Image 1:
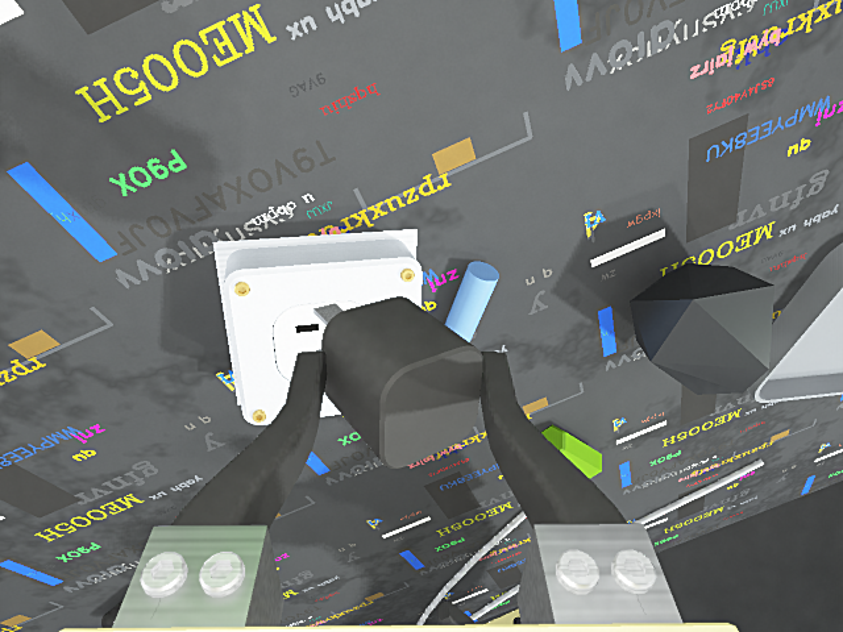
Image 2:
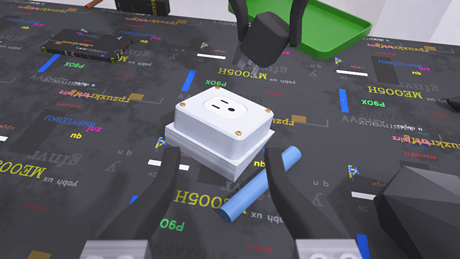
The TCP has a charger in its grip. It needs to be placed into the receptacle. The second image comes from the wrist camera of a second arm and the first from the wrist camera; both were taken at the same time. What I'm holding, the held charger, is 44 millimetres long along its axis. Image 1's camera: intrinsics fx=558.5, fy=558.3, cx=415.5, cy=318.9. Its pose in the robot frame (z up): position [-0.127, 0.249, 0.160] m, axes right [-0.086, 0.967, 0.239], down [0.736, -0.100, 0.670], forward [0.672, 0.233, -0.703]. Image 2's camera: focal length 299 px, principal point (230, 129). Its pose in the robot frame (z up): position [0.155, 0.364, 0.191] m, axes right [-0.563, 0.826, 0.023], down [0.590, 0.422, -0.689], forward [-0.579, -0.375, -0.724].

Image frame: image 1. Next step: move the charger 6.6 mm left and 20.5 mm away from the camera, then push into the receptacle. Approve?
No. Tilt the charger's tail end 18 deg left and 6 deg towards the camera, pivoting on its tip. Then make that move, and slide it straight in.
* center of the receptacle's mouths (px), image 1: (324, 343)
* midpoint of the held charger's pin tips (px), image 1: (342, 323)
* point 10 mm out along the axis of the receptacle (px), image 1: (327, 358)
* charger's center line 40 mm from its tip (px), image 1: (424, 400)
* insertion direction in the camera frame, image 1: [-0.25, -0.45, 0.86]
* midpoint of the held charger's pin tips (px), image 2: (248, 69)
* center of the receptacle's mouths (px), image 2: (225, 106)
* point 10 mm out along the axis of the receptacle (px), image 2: (227, 95)
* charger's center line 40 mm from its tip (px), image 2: (273, 27)
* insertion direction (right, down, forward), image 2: [-0.18, 0.82, 0.54]
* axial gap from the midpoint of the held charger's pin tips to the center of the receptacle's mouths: 27.8 mm
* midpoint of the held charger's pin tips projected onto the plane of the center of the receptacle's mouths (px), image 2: (241, 100)
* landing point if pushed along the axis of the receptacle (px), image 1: (329, 283)
